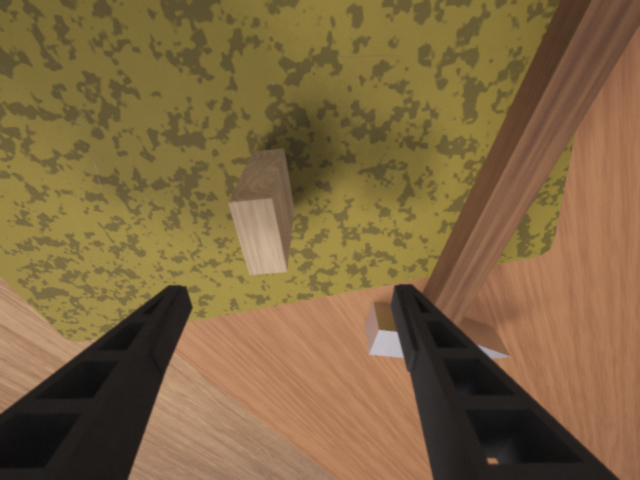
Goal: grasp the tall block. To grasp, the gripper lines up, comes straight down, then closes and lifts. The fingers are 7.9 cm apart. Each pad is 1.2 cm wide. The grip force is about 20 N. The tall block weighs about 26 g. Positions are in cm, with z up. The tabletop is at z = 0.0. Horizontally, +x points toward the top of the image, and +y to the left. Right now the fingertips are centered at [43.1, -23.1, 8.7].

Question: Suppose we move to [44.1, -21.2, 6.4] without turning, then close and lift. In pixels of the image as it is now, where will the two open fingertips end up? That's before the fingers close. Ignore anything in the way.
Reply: [158, 241] and [341, 240]

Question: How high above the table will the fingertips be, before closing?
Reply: 6.4 cm

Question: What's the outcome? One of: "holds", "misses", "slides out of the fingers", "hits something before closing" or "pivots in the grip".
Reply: misses

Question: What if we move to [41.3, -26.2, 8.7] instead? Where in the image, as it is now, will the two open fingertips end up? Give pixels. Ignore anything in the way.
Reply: [274, 328] and [460, 327]

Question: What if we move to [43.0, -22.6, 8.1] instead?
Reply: [183, 288] and [376, 287]
